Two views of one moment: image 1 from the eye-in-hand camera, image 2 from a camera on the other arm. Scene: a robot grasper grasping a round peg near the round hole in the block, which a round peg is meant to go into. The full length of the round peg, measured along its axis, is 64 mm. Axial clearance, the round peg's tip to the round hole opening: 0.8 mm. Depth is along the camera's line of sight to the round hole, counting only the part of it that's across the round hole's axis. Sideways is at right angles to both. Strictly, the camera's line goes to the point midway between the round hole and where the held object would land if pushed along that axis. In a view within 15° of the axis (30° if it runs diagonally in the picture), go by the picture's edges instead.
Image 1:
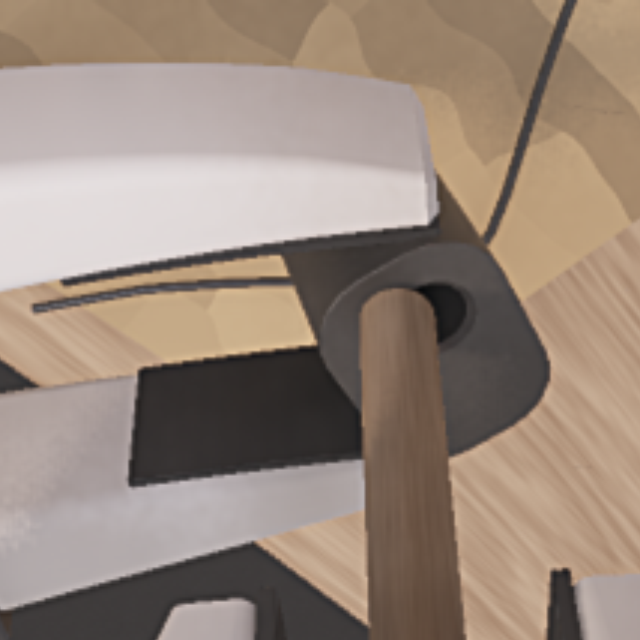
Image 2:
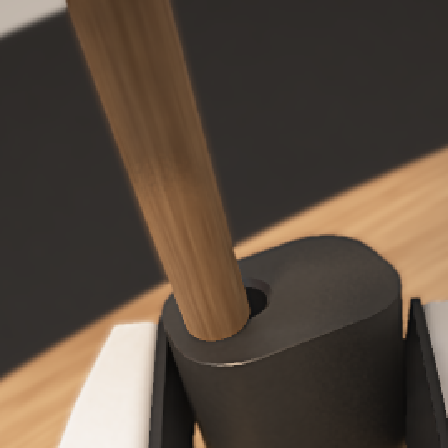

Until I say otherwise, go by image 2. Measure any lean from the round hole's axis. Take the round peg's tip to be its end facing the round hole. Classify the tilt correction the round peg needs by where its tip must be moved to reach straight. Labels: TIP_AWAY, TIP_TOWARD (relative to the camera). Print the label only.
TIP_TOWARD

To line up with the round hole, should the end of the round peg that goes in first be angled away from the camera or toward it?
toward

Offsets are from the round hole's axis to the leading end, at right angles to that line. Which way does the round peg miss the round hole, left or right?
left

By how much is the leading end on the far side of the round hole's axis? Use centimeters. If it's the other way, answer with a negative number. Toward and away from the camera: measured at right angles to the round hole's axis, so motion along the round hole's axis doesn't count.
-0.31

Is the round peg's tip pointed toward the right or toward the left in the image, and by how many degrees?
Toward the right, 2°

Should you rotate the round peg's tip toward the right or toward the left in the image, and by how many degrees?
Toward the left, 2°
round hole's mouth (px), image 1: x=433, y=319
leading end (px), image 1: x=397, y=318
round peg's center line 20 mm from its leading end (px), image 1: x=406, y=469
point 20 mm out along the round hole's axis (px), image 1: x=506, y=455
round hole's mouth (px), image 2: x=234, y=299
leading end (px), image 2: x=217, y=314
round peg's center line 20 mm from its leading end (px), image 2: x=164, y=150
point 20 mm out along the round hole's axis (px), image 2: x=191, y=116
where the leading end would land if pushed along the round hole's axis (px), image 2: x=218, y=321
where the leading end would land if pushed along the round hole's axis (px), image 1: x=394, y=313

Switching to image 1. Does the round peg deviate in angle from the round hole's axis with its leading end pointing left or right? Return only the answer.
right

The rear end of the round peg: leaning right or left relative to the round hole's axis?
left
